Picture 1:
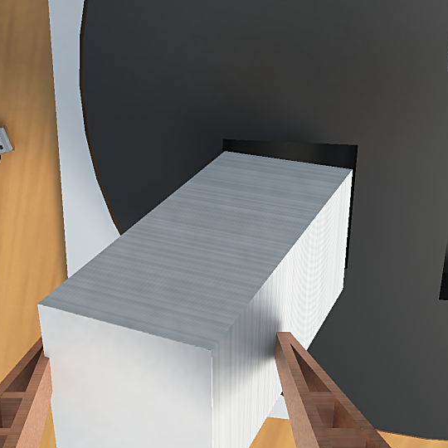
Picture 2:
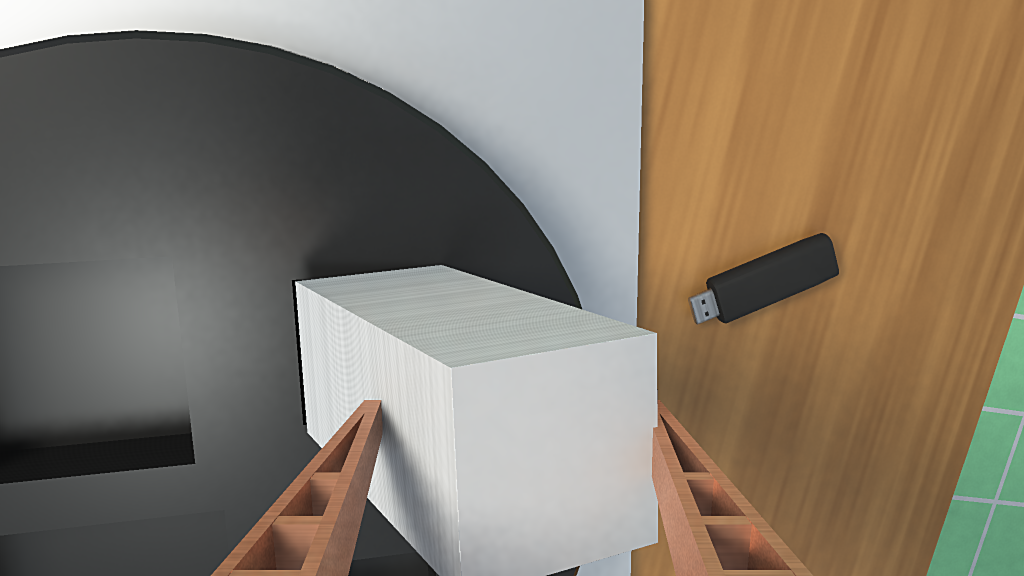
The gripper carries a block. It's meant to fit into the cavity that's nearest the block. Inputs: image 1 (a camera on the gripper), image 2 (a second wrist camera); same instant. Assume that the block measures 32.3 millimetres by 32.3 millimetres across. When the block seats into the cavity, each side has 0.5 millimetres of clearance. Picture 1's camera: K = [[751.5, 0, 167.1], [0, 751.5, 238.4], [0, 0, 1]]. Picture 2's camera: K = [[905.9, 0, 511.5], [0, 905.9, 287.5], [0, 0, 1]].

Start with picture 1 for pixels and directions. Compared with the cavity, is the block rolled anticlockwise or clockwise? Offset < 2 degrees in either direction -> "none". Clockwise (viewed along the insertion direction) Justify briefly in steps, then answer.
Across its leading end, its midline runs from [224, 209] to [347, 231]
Matched to the cavity, that would run from [224, 209] to [347, 231]
So it's rolled about 0°
Answer: none

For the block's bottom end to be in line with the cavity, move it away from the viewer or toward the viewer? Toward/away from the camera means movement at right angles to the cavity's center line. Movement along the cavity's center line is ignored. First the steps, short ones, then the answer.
Picture 1: leading end at [284, 220], cavity at [285, 205]
Picture 2: leading end at [375, 346], cavity at [374, 347]
Let g be the gap along the axis, d the offset away from picture 1's camera, and s the offset to the right in picture 1
s ≈ 0.3 mm
In picture 1 it looks 3.8 mm out along the axis: 0.34 g + 0.94 d = 3.8
In picture 2 it looks -0.1 mm out along the axis: 0.32 g - 0.9 d - 0.3 s = -0.1
Solving: g = 5.6 mm, d = 2.0 mm
Answer: toward

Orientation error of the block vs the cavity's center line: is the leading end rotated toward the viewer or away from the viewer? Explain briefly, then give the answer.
Leading end at [284, 220]
50 mm back along its center line: [198, 320]
If it were straight, that would be at [263, 312]
The difference has a component of 26.4 px away from the viewer
At about 4.48 px/mm, that's 26.4 / 4.48 = 5.9 mm
Its rear end leans asin(5.9 / 50) = 7° that way, so its leading end points toward the viewer
Answer: toward

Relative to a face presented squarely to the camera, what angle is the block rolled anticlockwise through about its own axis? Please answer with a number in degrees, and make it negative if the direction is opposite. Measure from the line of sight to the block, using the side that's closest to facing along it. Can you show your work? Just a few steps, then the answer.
Across its leading end, its midline runs from [224, 209] to [347, 231]
Square to the camera, that would run from [234, 179] to [334, 261]
So it's rolled about 34° anticlockwise
Answer: 34

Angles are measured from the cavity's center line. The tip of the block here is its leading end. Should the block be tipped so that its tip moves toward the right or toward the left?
Its tip should move toward the left.
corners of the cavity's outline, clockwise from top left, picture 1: [222, 138], [358, 145], [347, 269], [220, 259]
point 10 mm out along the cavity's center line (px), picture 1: [282, 218]
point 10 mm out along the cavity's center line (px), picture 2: [378, 362]
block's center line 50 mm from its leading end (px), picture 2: [474, 407]
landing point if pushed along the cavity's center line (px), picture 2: [374, 339]
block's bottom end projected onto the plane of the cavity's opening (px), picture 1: [285, 212]

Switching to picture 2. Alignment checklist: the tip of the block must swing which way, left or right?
right

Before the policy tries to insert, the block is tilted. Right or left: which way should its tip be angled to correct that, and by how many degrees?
Right, 16 degrees
